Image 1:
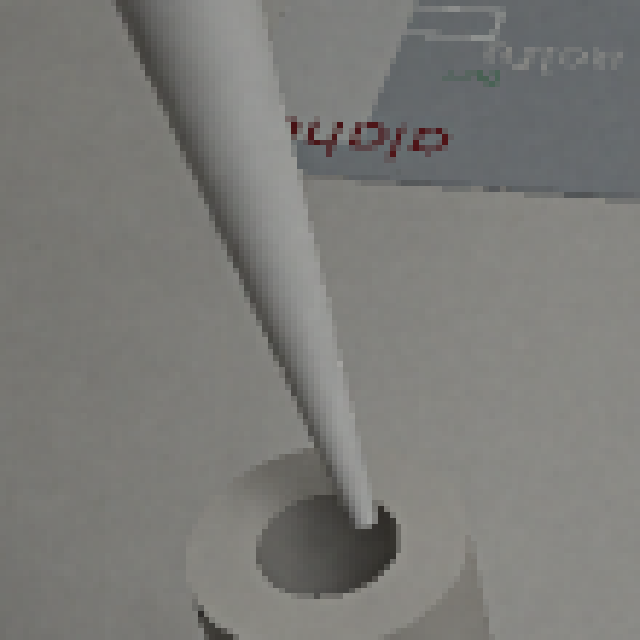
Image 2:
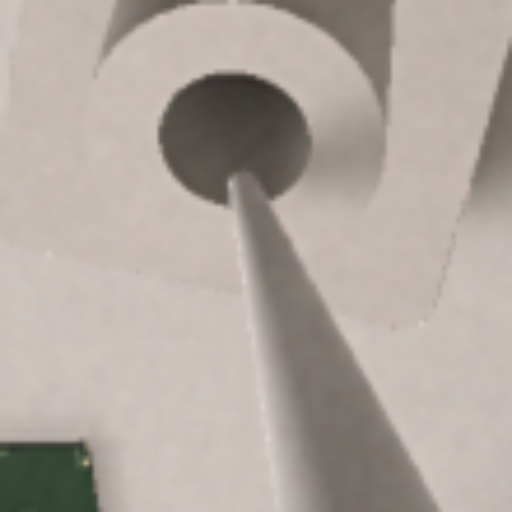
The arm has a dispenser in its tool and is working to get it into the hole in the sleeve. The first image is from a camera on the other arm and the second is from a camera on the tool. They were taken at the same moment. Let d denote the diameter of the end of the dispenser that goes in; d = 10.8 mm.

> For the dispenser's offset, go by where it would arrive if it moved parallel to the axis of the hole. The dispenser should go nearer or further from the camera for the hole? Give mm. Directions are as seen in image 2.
Nearer, 3.2 mm.
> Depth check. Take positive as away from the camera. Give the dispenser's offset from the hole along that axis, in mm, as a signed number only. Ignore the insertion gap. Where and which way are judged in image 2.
+3.2
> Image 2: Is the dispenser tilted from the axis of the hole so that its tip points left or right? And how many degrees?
Left, 13°
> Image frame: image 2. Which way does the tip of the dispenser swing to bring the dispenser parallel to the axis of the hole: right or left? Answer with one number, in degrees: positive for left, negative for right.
-13
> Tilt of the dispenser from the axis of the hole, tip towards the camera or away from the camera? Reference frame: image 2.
Away
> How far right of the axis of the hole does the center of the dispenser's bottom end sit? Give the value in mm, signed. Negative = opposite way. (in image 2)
1.1
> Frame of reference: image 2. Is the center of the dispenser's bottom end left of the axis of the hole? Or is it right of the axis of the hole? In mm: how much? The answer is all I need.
Right, 1.1 mm
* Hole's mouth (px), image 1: (327, 544)
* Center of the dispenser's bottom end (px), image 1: (363, 520)
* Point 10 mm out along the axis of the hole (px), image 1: (304, 452)
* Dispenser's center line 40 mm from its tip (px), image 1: (204, 46)
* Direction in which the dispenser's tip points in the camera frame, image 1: [0.17, 0.76, 0.63]
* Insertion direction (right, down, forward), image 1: [0.04, 0.63, 0.78]
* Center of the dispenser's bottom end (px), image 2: (243, 183)
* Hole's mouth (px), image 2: (235, 141)
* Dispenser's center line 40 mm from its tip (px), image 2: (347, 490)
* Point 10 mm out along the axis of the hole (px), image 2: (223, 208)
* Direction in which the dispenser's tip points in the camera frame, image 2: [-0.24, -0.56, 0.79]
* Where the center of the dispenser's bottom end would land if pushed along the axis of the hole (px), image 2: (243, 181)
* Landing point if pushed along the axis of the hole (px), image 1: (364, 524)
